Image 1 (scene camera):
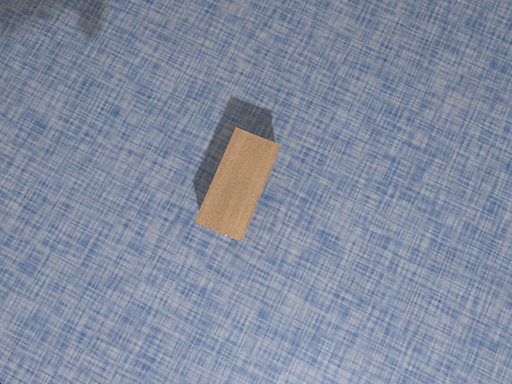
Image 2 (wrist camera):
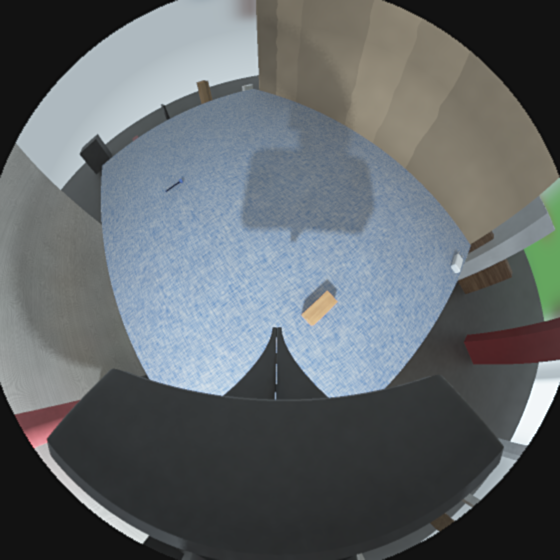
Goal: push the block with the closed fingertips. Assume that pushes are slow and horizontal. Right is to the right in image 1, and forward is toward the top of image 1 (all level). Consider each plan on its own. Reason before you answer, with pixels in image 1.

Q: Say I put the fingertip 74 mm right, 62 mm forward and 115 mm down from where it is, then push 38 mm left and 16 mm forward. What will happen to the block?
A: Center of mass: [238, 186]
Path: [309, 172] to [232, 141]
Looking along the push, its line passes 21 mm right of the center of mass.
Pushing on the right turns it counterclockwise.
Answer: It slides, and turns counterclockwise by about 45° (seen from above).

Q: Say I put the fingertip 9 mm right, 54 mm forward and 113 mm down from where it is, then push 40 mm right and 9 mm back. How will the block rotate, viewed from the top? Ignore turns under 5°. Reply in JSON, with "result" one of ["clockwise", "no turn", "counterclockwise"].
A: Center of mass: [238, 186]
Path: [176, 186] to [258, 203]
Looking along the push, its line passes 5 mm right of the center of mass.
Pushing on the right turns it counterclockwise.
Answer: {"result": "counterclockwise"}

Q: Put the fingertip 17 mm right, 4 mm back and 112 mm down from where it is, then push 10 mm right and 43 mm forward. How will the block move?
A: Center of mass: [238, 186]
Path: [189, 311] to [212, 216]
Looking along the push, its line passes 9 mm left of the center of mass.
Pushing on the left turns it clockwise.
Answer: It slides, and turns clockwise by about 5° (seen from above).
